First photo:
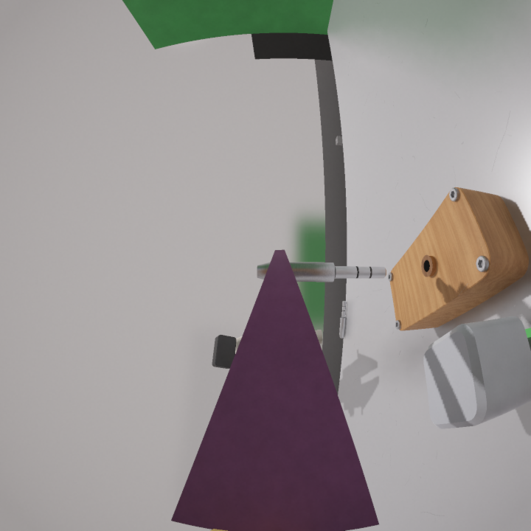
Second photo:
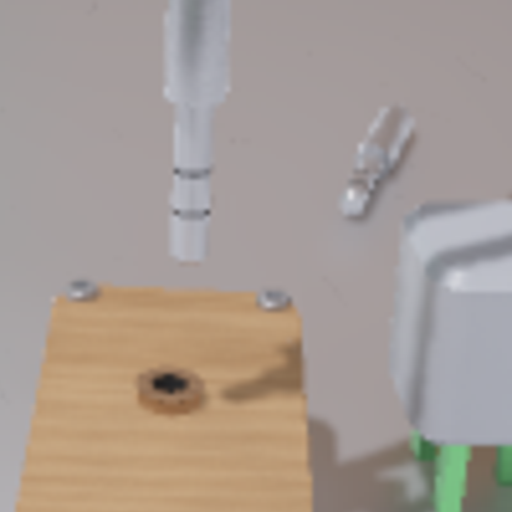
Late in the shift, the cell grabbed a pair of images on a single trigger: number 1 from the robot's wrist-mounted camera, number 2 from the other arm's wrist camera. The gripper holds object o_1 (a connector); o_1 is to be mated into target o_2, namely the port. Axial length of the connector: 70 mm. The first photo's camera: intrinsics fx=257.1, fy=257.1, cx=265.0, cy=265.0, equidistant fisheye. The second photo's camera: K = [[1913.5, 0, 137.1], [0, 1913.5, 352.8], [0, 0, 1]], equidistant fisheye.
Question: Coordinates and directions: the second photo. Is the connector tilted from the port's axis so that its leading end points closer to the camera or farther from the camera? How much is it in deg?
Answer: 0°
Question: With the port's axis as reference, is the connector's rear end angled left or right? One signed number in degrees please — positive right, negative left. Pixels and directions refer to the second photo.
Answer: 0
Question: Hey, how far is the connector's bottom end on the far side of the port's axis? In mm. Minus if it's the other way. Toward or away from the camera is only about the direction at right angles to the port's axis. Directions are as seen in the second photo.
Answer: -3
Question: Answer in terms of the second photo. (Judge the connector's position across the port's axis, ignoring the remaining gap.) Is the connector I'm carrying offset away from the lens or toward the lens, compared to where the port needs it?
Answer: It's offset toward the lens.
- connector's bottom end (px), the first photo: [385, 272]
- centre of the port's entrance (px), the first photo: [426, 265]
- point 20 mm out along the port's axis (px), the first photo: [397, 265]
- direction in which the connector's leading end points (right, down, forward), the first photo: [1.00, 0.01, -0.05]
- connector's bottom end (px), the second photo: [188, 258]
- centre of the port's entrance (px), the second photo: [169, 383]
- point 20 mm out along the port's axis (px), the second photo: [173, 284]
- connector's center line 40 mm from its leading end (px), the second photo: [197, 39]
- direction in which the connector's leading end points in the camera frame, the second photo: [-0.03, 0.88, 0.47]
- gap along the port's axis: 27 mm
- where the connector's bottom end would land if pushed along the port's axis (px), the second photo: [182, 393]
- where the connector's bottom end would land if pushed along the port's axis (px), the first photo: [425, 272]
